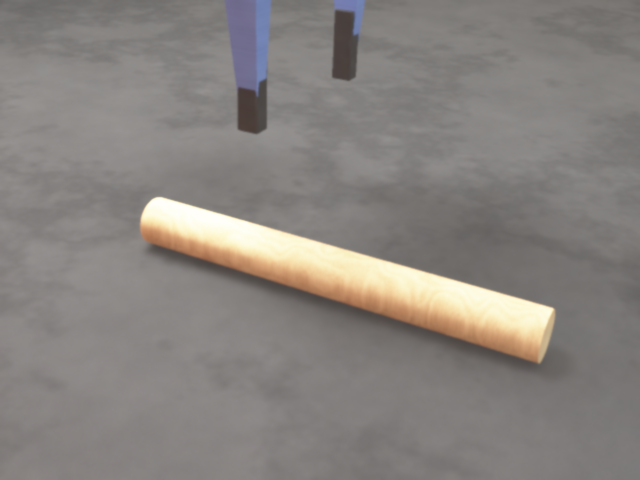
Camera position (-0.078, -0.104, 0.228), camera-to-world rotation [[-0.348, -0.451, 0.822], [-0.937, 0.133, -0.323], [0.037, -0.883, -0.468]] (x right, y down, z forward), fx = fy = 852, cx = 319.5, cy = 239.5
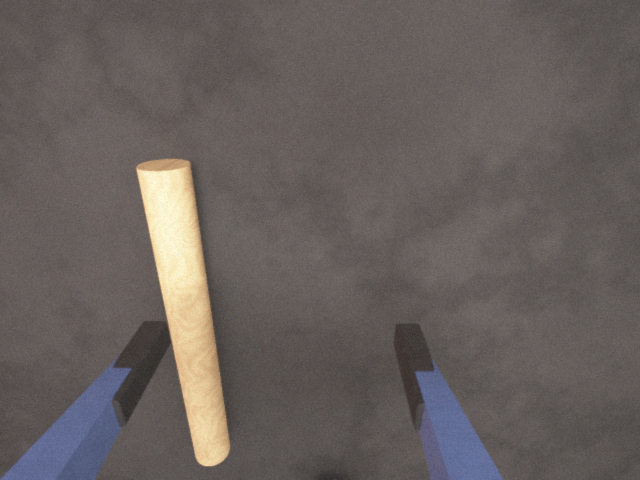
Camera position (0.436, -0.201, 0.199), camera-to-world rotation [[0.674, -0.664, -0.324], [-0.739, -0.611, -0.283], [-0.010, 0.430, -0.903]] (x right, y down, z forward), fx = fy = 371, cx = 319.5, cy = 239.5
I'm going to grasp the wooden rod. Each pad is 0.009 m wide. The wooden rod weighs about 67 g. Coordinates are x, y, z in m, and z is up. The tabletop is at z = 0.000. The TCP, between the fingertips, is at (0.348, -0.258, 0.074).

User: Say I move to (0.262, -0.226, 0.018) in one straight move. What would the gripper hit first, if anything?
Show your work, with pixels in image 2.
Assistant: Path of the gripper's tip: (281, 333) to (161, 326)
Height above the table: 0.074 m to 0.018 m
Nothing is in the way.
Answer: Nothing
